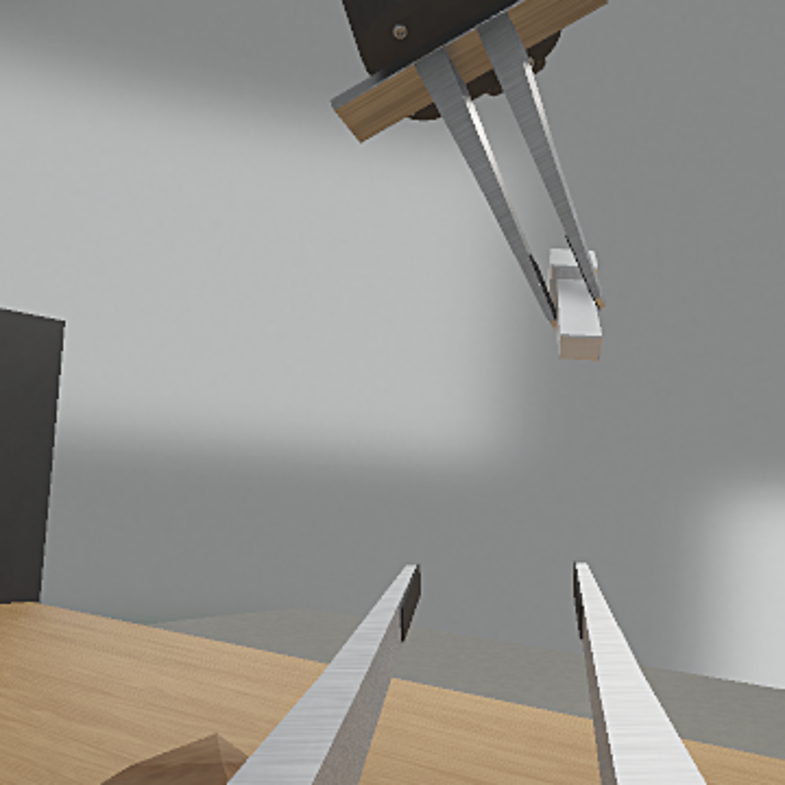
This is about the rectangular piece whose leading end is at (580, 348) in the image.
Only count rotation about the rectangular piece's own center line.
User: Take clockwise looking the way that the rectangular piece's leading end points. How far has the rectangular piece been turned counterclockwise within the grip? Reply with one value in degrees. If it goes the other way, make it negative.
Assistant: +31
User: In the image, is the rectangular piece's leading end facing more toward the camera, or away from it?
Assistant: toward
